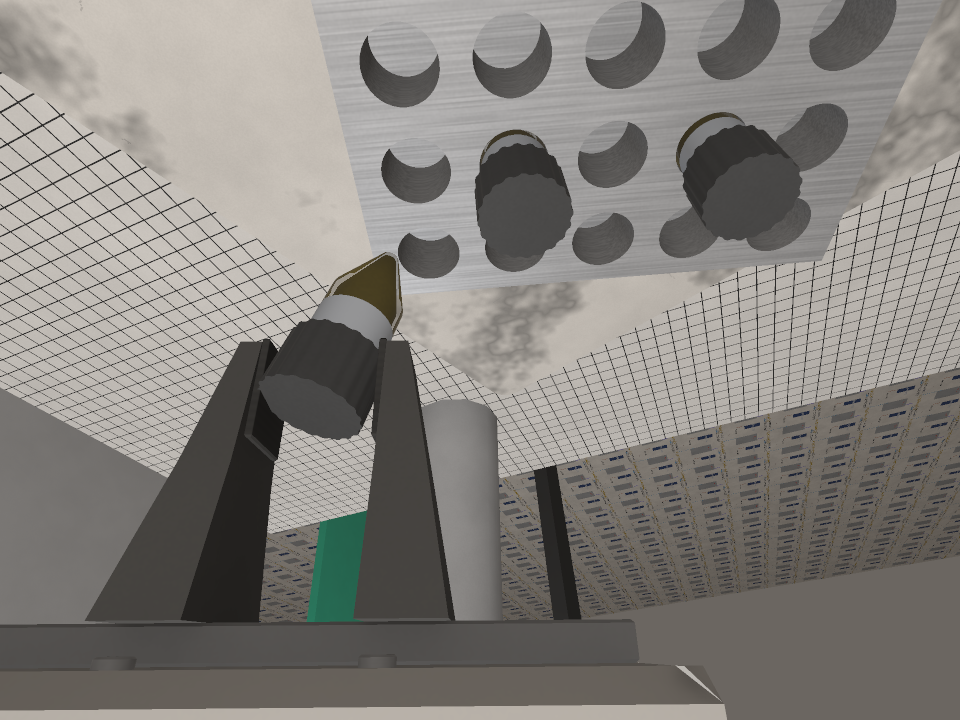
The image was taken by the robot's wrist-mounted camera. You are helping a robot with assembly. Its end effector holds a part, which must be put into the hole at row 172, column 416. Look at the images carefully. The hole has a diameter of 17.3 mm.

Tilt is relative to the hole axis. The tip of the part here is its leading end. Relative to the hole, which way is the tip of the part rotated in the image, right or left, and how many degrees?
Right, 16 degrees
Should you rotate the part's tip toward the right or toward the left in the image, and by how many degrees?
Toward the left, 16°
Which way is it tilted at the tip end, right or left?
right
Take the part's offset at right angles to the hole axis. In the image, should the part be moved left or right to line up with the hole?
Right
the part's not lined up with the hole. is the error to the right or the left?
to the left
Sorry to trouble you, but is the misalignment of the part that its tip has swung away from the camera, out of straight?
No
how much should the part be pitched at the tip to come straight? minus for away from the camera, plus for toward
-8°
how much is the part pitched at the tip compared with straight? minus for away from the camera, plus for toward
+8°
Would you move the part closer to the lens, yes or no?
Yes
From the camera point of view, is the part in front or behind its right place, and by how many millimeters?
Behind, 13.0 mm
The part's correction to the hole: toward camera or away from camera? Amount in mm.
Toward camera, 13.0 mm.
